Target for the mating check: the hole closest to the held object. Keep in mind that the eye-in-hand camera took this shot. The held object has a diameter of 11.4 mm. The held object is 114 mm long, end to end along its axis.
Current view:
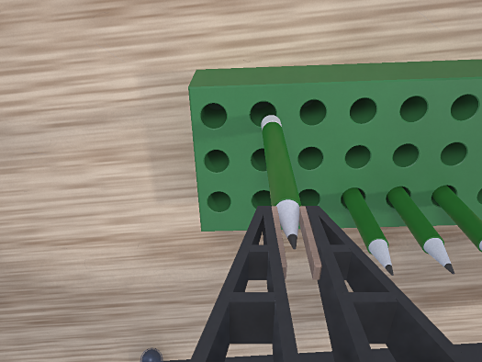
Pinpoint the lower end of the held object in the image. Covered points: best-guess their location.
(270, 123)
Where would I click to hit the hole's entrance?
(263, 114)
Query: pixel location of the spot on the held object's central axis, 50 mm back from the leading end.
(278, 162)
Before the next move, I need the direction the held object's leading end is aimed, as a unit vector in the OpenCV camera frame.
[0.01, -0.51, 0.86]
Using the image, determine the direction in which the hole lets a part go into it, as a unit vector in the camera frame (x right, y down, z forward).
[0.01, -0.47, 0.88]
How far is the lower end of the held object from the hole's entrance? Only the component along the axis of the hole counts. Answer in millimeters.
4.1 mm
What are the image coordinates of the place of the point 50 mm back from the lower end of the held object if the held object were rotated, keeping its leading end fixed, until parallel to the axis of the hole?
(278, 158)
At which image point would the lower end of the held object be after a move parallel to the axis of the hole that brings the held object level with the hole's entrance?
(270, 121)
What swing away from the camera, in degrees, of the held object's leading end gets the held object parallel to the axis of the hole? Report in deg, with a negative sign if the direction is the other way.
3
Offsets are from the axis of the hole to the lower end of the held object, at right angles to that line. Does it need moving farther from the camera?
No.
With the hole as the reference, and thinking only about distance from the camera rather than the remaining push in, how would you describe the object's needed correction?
Closer to the camera
